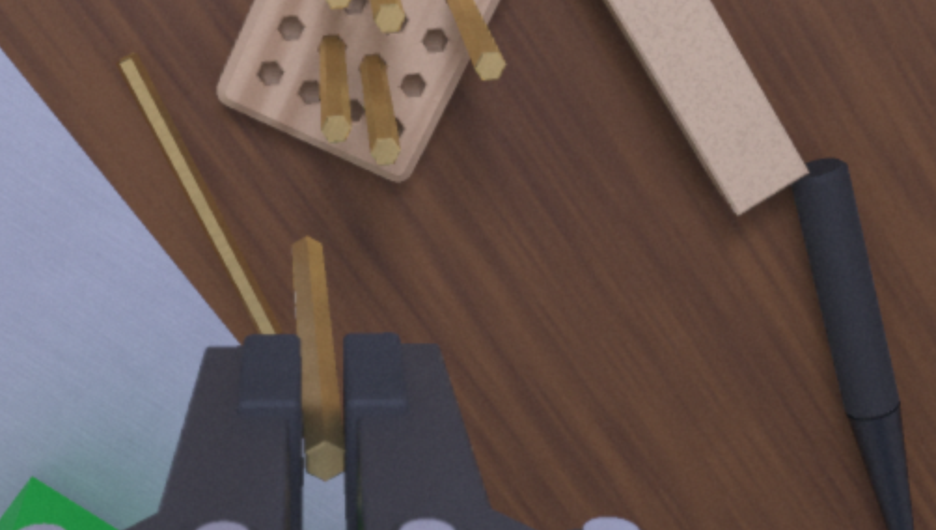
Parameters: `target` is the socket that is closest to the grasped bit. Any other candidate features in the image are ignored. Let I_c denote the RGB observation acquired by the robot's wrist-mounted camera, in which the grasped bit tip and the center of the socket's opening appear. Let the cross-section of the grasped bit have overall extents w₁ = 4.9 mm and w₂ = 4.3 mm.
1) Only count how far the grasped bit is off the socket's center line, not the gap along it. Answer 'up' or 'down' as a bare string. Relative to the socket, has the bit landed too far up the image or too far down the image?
down
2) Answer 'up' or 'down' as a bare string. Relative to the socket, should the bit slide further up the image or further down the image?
up
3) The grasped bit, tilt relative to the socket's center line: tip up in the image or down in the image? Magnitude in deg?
1 degree up
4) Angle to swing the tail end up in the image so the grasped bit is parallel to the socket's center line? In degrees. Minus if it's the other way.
1
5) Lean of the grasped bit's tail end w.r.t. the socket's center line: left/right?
Right
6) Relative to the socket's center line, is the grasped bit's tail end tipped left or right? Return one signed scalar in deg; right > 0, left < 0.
2
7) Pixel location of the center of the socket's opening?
x=311, y=93
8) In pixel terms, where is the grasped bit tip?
x=306, y=251
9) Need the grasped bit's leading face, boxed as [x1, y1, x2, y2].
[292, 236, 321, 266]
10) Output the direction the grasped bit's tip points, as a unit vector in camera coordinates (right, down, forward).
[-0.02, -0.44, 0.90]
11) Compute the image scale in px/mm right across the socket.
5.2
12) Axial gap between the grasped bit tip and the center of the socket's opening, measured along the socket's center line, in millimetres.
Can't tell exactly when looking along the axis: about 62 to 94 mm. A side view would help.
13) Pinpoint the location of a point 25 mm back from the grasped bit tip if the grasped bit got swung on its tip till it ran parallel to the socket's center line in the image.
x=306, y=315
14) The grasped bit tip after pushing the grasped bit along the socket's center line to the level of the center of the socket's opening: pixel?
x=308, y=100
